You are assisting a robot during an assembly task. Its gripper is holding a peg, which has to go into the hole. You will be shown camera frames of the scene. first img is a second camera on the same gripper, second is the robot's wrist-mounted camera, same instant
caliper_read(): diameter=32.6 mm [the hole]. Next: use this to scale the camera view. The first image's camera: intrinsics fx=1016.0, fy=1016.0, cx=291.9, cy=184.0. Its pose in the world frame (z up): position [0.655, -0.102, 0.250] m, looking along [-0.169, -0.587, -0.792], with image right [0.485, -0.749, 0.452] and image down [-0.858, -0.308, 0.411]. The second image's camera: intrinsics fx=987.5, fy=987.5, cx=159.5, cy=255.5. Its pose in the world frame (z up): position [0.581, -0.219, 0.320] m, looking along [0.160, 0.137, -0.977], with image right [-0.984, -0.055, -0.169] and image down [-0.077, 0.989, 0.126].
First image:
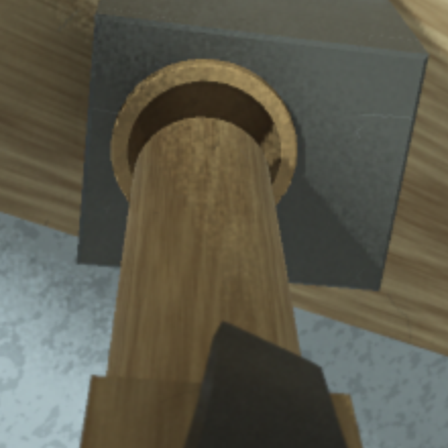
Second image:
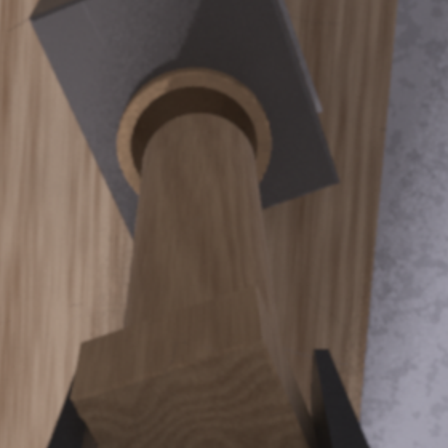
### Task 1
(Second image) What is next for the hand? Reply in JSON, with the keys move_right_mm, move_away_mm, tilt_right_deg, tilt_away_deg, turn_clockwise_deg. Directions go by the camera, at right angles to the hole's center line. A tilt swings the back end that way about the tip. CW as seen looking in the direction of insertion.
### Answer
{"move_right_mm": -1.2, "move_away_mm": -0.2, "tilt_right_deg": 0, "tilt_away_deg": 0, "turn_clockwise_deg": 0}
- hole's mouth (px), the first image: [204, 154]
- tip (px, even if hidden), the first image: [201, 177]
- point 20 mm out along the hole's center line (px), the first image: [205, 192]
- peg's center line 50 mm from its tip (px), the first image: [204, 301]
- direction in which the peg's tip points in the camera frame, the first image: [-0.09, -0.40, 0.91]
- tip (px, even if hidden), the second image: [198, 163]
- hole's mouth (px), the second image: [193, 147]
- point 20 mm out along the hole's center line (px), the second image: [193, 178]
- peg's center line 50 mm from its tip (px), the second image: [199, 259]
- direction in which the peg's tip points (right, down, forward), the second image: [0.03, -0.47, 0.88]
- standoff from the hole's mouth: 10 mm
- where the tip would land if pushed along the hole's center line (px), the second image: [198, 147]
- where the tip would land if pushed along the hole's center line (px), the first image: [201, 158]
